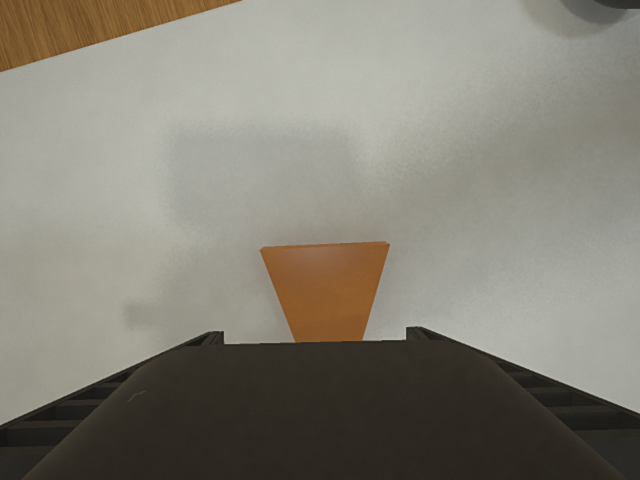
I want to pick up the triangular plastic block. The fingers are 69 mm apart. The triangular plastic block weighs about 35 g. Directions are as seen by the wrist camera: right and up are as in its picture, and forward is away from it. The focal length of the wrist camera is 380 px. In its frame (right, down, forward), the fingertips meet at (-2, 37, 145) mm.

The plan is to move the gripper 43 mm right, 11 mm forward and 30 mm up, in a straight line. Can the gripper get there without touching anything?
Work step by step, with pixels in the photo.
Path of the gripper's tip: (315, 336) to (420, 255)
Height above the table: 48 mm to 35 mm
Nothing is in the way.
Answer: Yes

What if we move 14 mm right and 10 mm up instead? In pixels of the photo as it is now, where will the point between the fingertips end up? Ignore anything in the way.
(351, 309)

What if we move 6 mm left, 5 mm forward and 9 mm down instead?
(300, 357)

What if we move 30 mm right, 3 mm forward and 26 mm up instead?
(393, 268)

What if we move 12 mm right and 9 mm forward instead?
(346, 330)

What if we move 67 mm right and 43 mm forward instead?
(451, 314)

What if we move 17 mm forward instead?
(315, 325)
